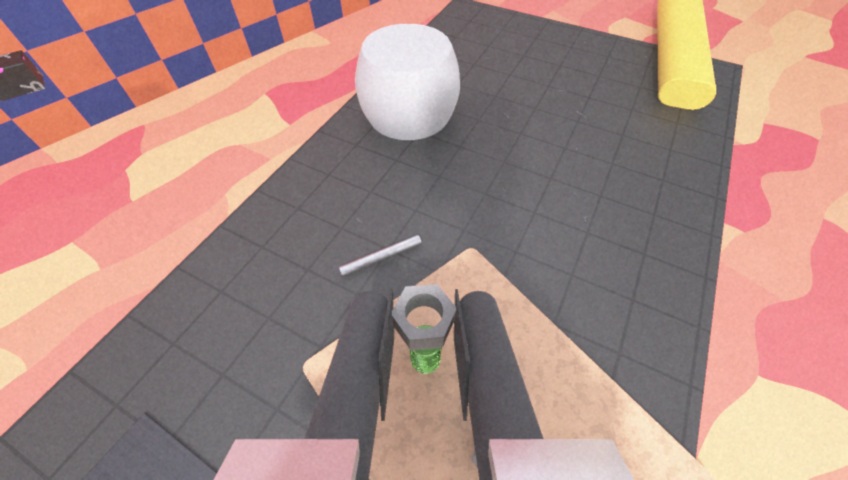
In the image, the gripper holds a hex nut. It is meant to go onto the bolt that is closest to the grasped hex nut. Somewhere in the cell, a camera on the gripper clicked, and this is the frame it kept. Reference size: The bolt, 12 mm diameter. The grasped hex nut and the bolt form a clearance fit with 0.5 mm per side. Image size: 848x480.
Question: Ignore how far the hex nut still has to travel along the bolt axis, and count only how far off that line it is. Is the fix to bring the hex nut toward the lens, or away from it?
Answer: Toward the lens, 5.6 mm.
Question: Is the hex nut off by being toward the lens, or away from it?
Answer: Away from the lens, 5.6 mm.
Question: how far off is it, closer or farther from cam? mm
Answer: farther, 5.6 mm
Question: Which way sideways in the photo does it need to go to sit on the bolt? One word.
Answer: right
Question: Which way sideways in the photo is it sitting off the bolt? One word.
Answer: left
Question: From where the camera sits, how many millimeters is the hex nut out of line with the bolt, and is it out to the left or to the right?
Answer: 0.6 mm, to the left
